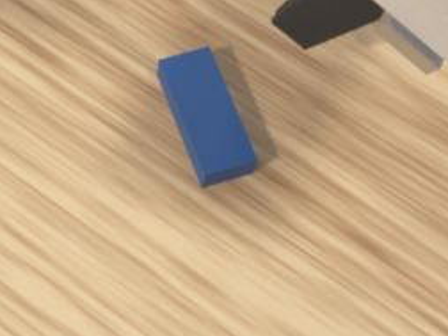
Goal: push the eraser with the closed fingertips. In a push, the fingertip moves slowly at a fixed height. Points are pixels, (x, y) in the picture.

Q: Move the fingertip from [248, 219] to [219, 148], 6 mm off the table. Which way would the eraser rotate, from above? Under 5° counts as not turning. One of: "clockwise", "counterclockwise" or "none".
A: none
